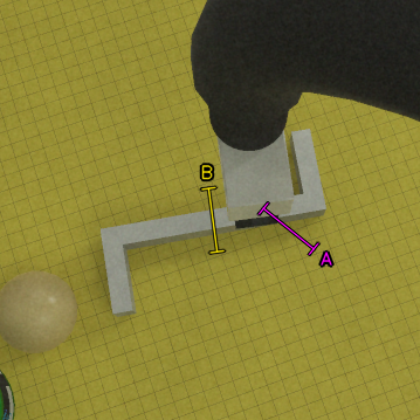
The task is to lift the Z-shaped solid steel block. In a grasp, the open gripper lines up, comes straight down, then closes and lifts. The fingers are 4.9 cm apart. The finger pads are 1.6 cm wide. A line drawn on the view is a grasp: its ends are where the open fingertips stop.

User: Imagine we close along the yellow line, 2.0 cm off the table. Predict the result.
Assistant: It's held firmly, and lifts cleanly.
